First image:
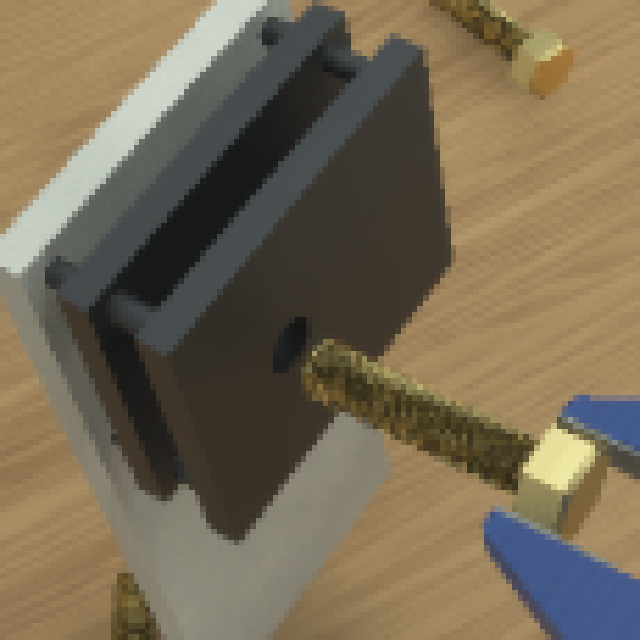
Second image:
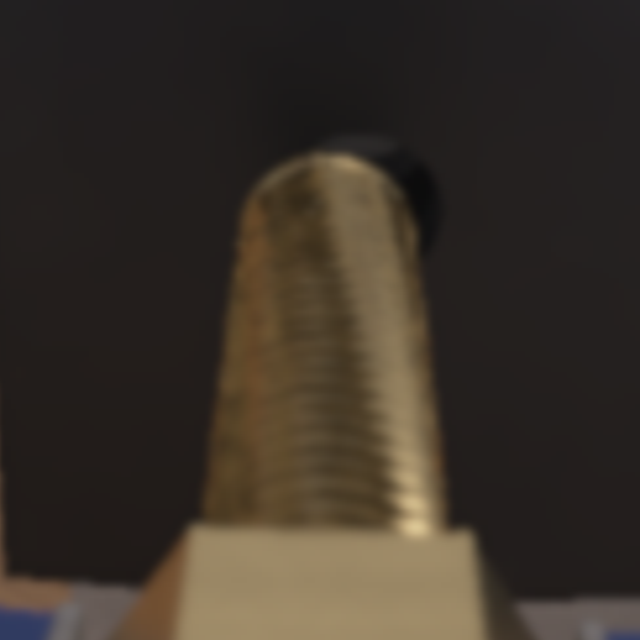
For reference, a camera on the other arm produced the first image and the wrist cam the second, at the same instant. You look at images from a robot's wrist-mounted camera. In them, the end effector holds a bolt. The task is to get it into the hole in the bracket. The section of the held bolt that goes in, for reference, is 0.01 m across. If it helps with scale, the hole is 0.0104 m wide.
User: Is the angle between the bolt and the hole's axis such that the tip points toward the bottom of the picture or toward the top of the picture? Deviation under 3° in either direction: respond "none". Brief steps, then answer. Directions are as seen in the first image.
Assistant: Tip at (317, 366)
30 mm back along its center line: (478, 444)
If it were straight, that would be at (476, 447)
The difference has a component of 3.3 px toward the top of the picture
At about 6.48 px/mm, that's 3.3 / 6.48 = 0.5 mm
Its tail end leans asin(0.5 / 30) = 1° that way, so its tip points toward the bottom of the picture
Final answer: none
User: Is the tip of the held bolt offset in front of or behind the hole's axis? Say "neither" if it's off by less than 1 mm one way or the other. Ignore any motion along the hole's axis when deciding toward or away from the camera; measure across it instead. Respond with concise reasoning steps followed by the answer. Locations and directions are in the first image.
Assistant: The first image: tip at (317, 366), hole at (290, 345)
The second image: tip at (326, 230), hole at (359, 212)
Let g be the gap along the axis, d the offset away from the first image's camera, and s the offset downward in the first image
s ≈ 1.0 mm
In the first image it looks 5.3 mm out along the axis: 0.91 g + 0.43 d = 5.3
In the second image it looks 1.0 mm out along the axis: 0.41 g + 0.84 d + 0.35 s = 1.0
Solving: g = 7.1 mm, d = -2.7 mm
Final answer: in front
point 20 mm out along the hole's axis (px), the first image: (392, 397)
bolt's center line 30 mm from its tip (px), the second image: (324, 533)
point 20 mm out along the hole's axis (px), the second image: (358, 370)
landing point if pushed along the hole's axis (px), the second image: (328, 182)
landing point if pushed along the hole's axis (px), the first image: (281, 347)
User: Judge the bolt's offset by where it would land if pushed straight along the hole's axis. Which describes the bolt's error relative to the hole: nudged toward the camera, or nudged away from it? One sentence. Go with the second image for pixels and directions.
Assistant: It's nudged toward the camera.
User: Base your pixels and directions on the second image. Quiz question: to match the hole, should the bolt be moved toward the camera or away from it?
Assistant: Away from it
